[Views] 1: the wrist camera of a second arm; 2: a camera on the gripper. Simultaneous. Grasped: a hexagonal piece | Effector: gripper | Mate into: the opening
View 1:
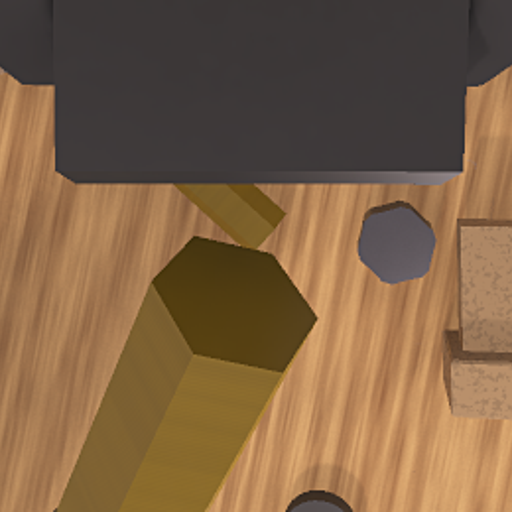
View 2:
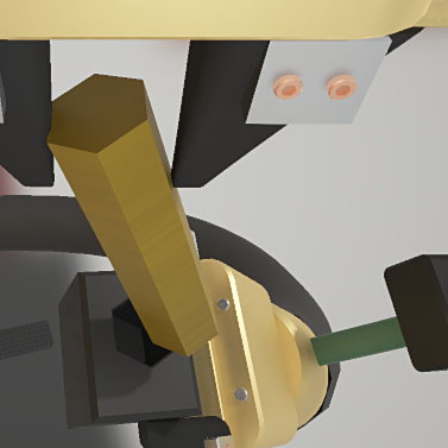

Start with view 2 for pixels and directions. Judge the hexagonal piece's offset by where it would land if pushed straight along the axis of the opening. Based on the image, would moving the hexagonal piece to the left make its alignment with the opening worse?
No
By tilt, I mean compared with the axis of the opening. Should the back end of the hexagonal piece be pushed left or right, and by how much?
Right, 27°
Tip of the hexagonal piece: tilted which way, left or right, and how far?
27° to the right
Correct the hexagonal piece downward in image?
No
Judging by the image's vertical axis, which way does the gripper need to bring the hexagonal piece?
Up
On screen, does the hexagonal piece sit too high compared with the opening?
No
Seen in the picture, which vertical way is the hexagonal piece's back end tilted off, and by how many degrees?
Up, 15°
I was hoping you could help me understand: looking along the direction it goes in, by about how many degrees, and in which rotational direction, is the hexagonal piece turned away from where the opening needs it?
4° clockwise
